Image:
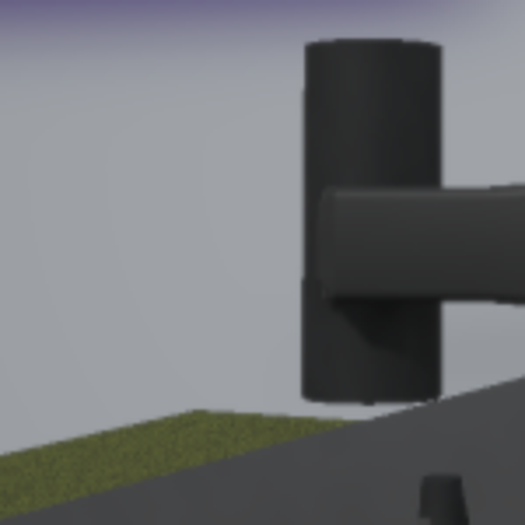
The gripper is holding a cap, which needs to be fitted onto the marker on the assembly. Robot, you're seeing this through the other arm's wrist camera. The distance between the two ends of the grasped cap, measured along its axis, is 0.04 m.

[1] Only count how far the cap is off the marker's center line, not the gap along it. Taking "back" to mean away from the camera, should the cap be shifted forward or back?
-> forward
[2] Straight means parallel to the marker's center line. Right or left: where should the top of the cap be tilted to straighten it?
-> left
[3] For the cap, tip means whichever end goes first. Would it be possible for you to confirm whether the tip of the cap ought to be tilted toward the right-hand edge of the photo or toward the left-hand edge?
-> It ought to be tilted toward the right-hand edge.
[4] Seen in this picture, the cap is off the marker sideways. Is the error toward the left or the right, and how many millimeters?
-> Toward the left, 7 mm
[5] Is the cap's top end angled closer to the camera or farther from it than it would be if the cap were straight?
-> It's angled farther from the camera.
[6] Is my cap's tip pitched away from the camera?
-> No.
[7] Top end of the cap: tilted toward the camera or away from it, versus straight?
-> Away
